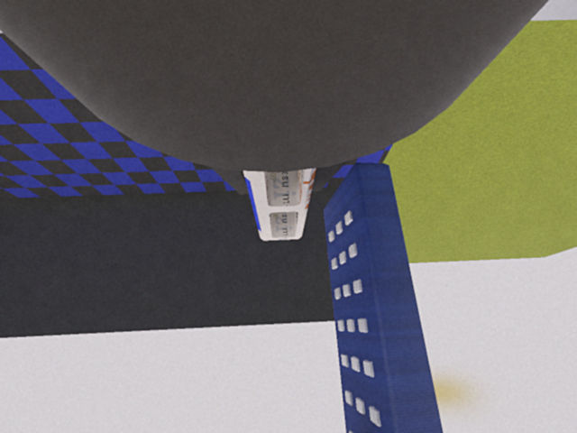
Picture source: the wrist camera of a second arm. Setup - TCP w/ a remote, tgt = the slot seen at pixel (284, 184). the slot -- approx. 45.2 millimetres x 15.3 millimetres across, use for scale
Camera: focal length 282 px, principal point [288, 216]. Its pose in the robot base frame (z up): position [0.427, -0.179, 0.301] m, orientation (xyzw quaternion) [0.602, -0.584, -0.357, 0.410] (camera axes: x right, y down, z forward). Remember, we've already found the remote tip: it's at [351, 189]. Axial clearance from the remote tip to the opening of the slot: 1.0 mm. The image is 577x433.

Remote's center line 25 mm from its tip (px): [359, 247]
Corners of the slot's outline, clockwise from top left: [261, 153], [307, 151], [300, 205], [268, 206]
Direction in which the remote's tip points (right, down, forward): [-0.05, -0.93, 0.35]
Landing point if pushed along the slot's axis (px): [350, 187]
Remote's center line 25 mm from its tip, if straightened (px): [359, 247]
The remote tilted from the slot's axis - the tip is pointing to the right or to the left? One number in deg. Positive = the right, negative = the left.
0
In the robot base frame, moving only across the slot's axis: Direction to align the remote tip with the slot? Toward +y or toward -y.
+y
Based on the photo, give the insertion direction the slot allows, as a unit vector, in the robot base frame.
[0.06, 0.00, -1.00]
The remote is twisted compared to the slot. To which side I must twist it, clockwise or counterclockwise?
Counterclockwise
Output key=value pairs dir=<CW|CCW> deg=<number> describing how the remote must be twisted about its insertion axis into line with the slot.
dir=CCW deg=7
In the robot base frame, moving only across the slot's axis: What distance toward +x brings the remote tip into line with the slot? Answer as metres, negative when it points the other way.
0.0033
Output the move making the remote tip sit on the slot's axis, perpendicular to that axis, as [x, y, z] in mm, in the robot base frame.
[3.3, 28.2, 0.3]
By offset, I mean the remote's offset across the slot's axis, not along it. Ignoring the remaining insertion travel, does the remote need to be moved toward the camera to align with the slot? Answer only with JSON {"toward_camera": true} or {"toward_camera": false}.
{"toward_camera": true}
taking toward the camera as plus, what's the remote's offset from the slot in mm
-9.0 mm
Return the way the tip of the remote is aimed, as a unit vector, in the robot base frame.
[0.06, 0.00, -1.00]
